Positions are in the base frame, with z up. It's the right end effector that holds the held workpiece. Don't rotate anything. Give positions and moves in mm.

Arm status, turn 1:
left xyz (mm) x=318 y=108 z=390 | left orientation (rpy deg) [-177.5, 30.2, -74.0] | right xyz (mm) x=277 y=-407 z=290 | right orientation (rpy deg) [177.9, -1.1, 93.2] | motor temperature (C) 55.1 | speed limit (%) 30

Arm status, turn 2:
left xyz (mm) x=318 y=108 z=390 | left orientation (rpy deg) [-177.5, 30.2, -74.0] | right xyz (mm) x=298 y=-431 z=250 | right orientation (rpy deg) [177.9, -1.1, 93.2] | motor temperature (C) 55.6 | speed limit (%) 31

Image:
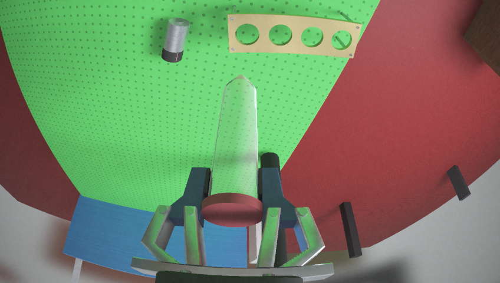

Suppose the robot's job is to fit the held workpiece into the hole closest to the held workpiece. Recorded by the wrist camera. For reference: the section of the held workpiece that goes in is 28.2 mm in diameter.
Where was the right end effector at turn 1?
x=277 y=-407 z=290
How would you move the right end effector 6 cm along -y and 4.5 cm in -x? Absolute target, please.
x=253 y=-491 z=250
